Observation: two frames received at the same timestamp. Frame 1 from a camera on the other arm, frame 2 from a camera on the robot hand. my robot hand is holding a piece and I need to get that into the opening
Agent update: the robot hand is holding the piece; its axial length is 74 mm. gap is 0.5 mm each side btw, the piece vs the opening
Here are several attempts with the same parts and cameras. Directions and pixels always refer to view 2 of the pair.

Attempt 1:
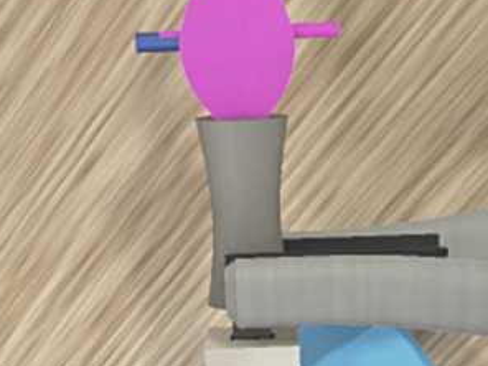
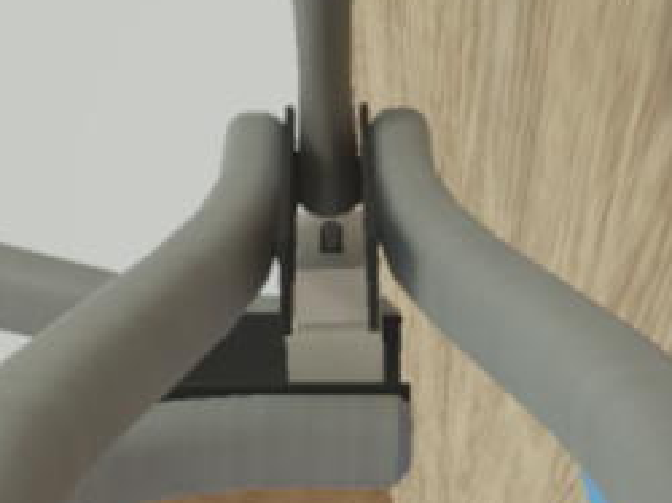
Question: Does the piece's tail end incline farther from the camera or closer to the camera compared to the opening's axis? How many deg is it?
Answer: 0°
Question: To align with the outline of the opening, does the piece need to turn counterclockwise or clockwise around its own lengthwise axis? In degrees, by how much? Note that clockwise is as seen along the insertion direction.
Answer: 0°
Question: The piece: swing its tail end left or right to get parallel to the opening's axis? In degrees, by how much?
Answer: 0°
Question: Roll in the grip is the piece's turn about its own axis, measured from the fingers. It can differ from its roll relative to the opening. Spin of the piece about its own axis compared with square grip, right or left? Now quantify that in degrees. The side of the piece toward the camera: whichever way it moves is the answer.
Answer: 0°
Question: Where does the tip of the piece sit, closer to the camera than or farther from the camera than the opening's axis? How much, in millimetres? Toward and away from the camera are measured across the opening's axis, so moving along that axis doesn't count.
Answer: 0.0 mm
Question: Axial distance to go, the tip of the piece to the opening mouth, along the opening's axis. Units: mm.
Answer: 0.2 mm

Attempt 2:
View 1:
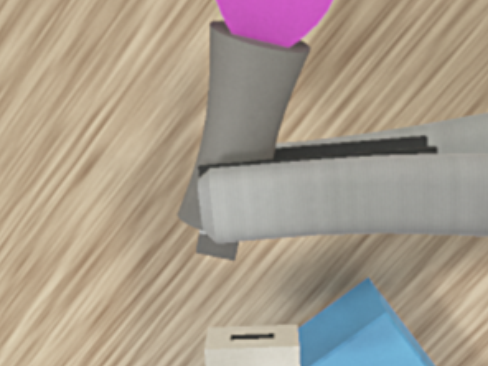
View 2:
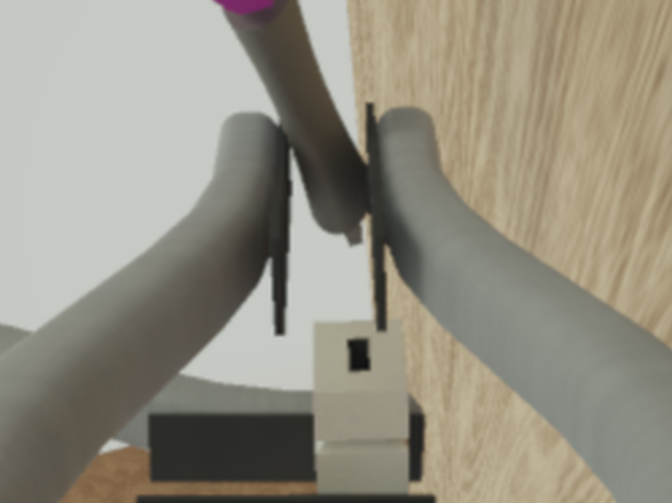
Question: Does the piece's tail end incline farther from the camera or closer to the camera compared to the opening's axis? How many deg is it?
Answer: 15° closer
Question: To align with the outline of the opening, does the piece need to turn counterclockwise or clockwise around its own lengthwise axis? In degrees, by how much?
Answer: 0°
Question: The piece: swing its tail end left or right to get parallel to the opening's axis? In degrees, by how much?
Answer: 16° right
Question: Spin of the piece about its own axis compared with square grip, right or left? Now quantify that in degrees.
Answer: 2° right
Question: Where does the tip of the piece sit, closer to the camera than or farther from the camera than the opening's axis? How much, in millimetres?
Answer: 5.6 mm farther
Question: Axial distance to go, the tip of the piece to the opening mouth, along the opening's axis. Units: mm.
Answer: 15.1 mm

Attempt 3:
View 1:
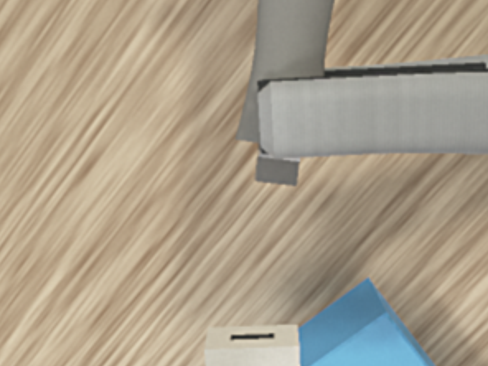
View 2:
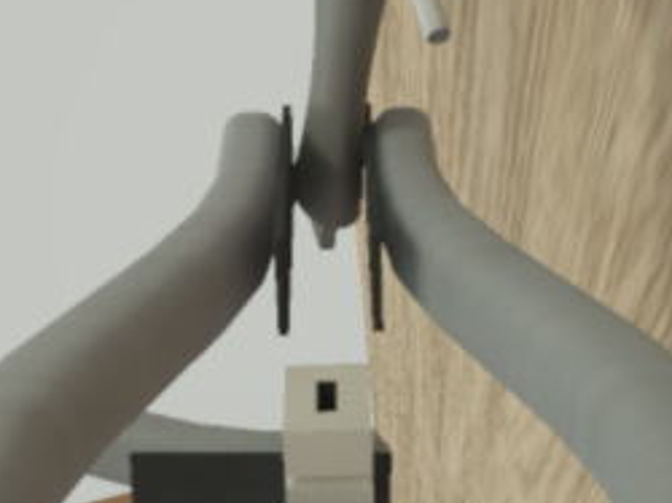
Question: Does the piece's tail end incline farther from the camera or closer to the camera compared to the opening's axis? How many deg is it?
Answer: 9° closer
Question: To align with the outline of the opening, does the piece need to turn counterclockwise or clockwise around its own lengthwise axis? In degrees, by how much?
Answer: 12° clockwise
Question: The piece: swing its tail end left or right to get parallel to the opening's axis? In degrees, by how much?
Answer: 7° left
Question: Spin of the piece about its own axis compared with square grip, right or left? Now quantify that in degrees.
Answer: 11° right
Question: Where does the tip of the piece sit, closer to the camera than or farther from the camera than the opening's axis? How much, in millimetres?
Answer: 5.2 mm closer
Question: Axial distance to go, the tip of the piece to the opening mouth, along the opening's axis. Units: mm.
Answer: 26.7 mm

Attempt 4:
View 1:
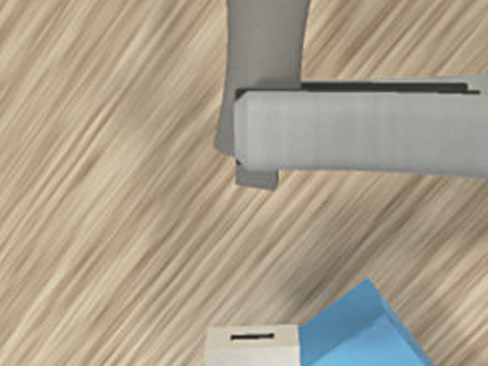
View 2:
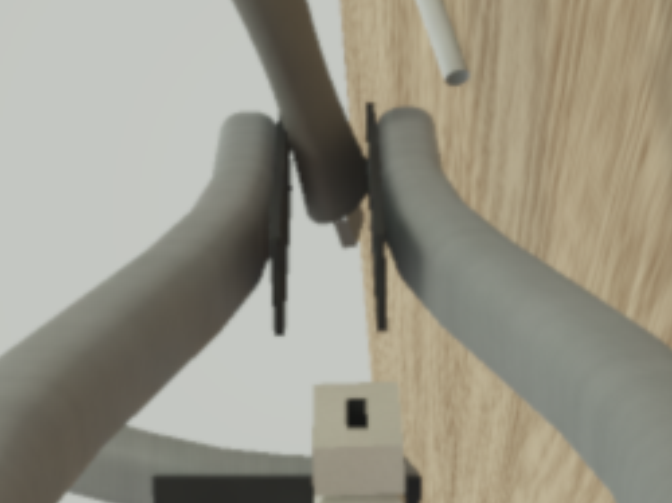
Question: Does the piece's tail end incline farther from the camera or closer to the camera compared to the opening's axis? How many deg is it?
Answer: 6° closer
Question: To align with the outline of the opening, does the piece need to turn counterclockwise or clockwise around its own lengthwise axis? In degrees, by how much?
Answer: 11° counterclockwise
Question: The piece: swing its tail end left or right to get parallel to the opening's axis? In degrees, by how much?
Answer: 15° right
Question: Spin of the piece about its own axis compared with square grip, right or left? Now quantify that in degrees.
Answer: 10° left
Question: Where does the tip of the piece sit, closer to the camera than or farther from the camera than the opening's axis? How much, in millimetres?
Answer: 1.9 mm closer
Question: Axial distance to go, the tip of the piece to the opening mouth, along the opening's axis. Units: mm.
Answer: 26.4 mm
